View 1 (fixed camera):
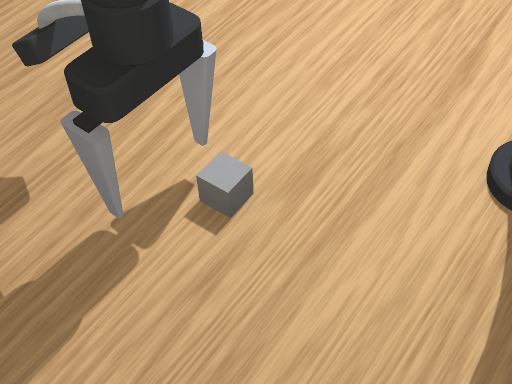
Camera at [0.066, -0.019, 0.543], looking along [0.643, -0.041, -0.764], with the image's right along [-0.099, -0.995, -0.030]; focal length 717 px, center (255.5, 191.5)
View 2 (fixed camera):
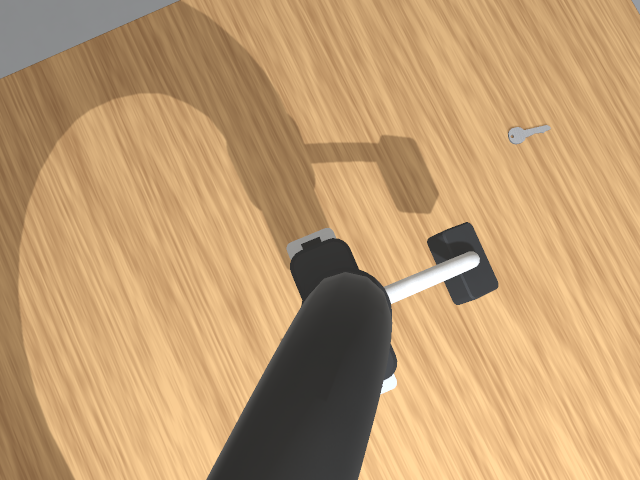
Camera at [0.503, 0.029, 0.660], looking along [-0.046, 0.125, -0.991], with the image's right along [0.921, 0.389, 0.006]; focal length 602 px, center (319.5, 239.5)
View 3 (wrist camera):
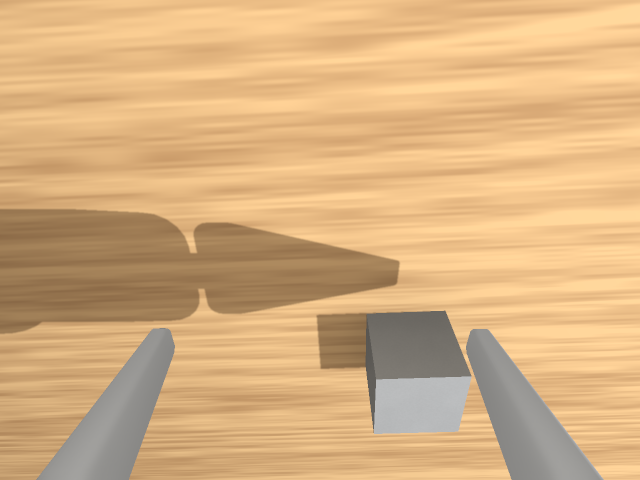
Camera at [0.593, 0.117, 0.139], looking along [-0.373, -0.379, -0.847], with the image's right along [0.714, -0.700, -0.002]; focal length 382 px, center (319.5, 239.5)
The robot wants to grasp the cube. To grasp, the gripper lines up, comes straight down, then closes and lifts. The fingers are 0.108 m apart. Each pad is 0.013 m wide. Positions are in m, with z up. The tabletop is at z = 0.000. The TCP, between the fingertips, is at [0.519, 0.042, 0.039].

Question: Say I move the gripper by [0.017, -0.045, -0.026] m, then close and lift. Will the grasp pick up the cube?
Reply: Yes

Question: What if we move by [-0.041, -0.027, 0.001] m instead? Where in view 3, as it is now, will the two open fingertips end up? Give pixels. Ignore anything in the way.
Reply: [170, 419] and [422, 420]

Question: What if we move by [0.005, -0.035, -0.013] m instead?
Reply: [259, 351] and [512, 352]
